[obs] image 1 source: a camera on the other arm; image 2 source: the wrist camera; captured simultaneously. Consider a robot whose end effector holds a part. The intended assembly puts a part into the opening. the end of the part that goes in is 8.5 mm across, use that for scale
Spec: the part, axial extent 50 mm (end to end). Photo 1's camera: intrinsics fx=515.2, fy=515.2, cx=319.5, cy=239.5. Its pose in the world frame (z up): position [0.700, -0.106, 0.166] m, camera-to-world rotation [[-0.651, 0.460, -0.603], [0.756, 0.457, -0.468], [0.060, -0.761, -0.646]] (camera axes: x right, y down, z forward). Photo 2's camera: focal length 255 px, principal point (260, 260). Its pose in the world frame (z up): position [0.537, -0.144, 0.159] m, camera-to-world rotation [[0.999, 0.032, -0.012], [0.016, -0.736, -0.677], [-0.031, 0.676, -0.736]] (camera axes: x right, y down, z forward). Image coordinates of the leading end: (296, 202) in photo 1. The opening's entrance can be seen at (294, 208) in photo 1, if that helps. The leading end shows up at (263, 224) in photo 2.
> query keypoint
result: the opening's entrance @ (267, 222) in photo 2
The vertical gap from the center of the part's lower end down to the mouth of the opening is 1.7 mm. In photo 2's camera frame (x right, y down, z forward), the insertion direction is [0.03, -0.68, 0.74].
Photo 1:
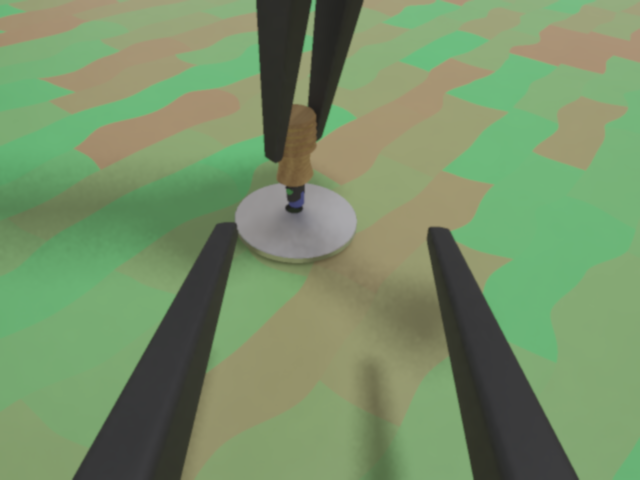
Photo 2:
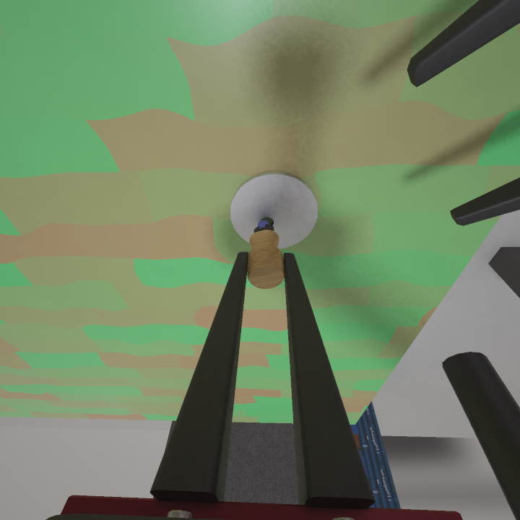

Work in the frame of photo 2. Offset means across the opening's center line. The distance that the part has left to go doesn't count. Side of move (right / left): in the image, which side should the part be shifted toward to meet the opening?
Right
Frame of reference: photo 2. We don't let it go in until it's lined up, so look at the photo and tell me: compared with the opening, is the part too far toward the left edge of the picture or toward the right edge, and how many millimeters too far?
Toward the left edge, 2.6 mm
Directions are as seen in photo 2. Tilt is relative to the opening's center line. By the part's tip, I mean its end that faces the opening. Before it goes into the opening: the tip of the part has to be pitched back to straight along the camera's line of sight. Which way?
Away from the lens
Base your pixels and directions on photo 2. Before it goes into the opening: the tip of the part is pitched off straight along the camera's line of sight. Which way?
Toward the lens
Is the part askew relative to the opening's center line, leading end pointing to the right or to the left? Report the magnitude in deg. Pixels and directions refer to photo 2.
left, 3.1 degrees
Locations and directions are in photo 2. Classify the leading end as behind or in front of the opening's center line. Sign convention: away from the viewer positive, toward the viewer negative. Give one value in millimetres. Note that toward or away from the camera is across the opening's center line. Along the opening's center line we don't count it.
0.7
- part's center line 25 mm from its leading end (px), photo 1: (294, 161)
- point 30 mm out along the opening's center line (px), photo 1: (295, 158)
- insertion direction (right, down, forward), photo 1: [-0.06, 0.76, 0.65]
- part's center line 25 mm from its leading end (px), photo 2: (264, 248)
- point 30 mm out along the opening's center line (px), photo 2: (266, 249)
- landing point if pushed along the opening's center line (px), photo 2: (263, 223)
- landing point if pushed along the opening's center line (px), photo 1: (296, 205)
